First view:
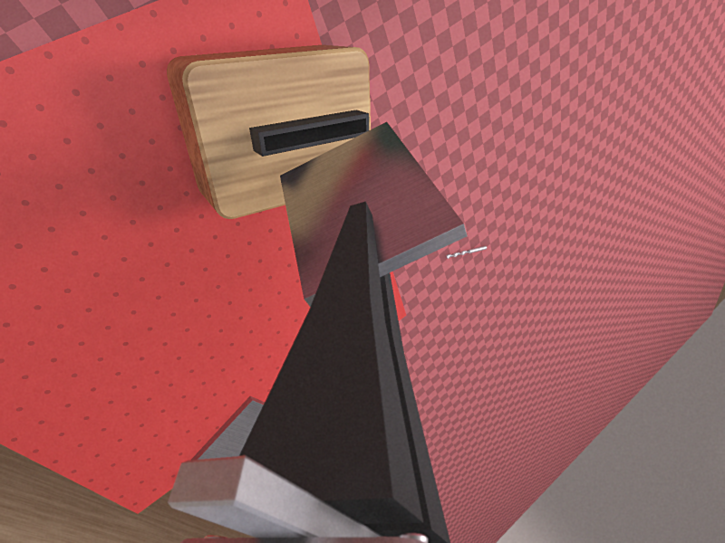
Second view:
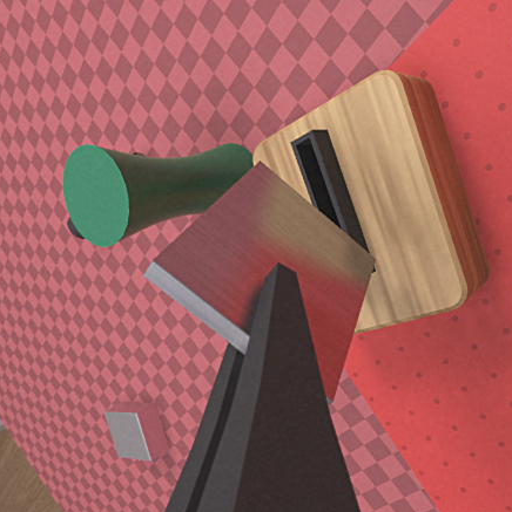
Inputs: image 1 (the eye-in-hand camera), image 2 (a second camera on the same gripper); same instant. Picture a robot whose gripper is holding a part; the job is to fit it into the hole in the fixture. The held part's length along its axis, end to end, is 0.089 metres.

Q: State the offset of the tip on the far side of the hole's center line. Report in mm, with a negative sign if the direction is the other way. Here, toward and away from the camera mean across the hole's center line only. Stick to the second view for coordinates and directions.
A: -5.6
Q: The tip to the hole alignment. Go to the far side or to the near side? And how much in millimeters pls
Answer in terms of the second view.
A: 5.6 mm to the far side
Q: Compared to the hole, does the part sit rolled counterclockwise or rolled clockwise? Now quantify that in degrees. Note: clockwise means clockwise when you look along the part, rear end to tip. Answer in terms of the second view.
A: 23° counterclockwise
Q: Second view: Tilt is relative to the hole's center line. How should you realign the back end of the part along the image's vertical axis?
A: Tilt it up
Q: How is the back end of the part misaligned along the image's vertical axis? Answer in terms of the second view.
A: Tilted down
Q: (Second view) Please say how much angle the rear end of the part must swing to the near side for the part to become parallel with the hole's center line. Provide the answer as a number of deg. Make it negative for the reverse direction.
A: -12
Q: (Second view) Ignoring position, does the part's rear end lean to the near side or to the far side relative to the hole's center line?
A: Near side
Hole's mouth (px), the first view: (318, 134)
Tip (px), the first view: (335, 153)
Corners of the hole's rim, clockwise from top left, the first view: (263, 136), (366, 118), (366, 131), (266, 151)
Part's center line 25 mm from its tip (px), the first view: (345, 177)
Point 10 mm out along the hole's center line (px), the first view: (327, 137)
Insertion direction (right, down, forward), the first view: [-0.54, -0.44, 0.72]
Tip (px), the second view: (314, 216)
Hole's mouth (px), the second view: (326, 210)
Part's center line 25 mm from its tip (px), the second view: (299, 241)
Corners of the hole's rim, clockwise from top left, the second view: (295, 145), (309, 137), (357, 274), (342, 279)
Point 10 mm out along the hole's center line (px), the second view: (315, 213)
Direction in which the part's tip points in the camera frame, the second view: [0.30, -0.56, 0.77]
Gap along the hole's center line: 20.8 mm
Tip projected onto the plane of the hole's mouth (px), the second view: (338, 210)
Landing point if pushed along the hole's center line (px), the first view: (316, 144)
